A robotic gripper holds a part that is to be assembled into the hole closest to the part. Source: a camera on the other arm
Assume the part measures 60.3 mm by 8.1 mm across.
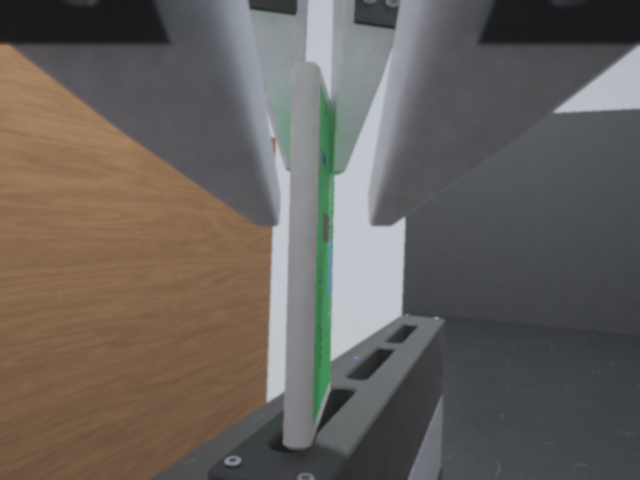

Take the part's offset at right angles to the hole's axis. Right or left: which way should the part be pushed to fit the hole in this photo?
It should be pushed to the right.
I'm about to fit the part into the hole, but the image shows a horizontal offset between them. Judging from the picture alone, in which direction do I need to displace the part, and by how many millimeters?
Right, 2.9 mm.
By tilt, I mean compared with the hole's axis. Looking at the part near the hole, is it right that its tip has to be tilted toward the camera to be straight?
No
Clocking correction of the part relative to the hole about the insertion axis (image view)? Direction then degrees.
CW 14 deg
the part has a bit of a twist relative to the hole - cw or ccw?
ccw
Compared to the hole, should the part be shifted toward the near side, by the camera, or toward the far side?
Toward the far side, 6.5 mm.
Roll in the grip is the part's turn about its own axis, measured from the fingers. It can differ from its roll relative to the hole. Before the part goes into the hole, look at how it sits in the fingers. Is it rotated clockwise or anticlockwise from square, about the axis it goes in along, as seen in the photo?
It's rotated clockwise from square.
